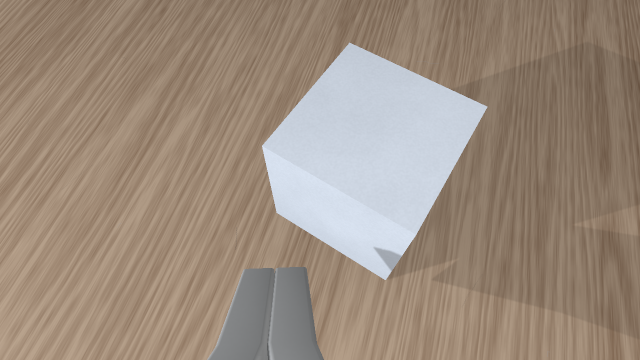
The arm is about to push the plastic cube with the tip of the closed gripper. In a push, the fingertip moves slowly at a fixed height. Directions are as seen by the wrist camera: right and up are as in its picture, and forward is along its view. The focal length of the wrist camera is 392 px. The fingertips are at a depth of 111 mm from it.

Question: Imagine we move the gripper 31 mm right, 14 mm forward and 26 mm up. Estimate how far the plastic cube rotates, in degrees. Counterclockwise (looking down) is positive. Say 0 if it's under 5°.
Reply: 24

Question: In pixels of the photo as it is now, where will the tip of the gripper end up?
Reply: (378, 198)

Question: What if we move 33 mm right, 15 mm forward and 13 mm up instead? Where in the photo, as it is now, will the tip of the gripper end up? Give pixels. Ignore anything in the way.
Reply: (383, 239)

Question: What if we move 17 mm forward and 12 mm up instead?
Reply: (282, 239)

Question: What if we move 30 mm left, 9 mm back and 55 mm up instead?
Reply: (159, 90)

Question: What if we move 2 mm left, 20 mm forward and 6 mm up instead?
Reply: (278, 258)

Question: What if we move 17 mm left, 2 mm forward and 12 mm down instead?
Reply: (216, 333)
